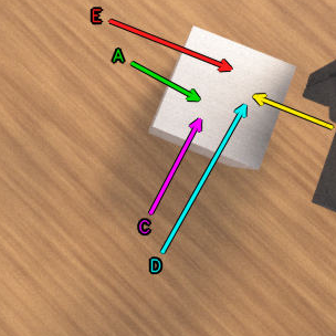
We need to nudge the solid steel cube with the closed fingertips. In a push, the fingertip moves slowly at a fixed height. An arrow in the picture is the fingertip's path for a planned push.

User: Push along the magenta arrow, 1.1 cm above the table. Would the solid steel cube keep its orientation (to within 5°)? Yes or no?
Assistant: Yes
